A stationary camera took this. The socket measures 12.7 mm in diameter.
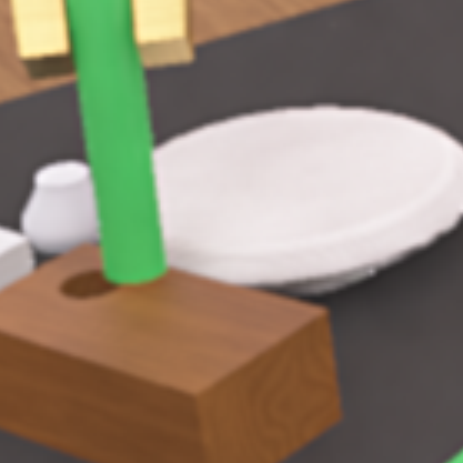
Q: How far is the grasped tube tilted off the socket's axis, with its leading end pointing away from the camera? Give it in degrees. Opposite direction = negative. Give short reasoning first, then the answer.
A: If it were straight, the grasped tube would be seen about 65° from end-on
It's seen about 66° from end-on
Its back end leans 66 - 65 = 1° further from the camera, so its leading end points nearer to the camera
Answer: -1
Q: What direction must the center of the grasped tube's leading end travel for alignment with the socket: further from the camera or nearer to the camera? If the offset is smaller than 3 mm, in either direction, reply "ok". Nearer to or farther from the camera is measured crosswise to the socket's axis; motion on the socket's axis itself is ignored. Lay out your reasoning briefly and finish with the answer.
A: Leading end at (136, 269), socket at (91, 284)
Gap along the axis ≈ 0.7 mm
Pushed straight in, it lands at (136, 273)
Its miss has a component of 3.3 px further from the camera
Scale that way ≈ 2.21 px/mm
Offset = 3.3 / 2.21 = 1.5 mm
Answer: ok
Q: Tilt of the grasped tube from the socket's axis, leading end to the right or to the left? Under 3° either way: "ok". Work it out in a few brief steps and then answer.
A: Leading end at (136, 269)
50 mm back along its center line: (103, 24)
If it were straight, that would be at (95, 27)
The difference has a component of 8.5 px to the right
At about 5.4 px/mm, that's 8.5 / 5.4 = 1.6 mm
Its back end leans asin(1.6 / 50) = 2° that way, so its leading end points to the left
Answer: ok
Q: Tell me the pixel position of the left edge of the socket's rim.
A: (58, 289)
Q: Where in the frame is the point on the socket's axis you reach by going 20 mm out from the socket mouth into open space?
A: (74, 189)
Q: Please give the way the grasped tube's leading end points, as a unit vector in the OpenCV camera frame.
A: [0.12, 0.92, 0.36]
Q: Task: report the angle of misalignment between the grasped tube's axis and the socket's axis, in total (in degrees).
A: 2°
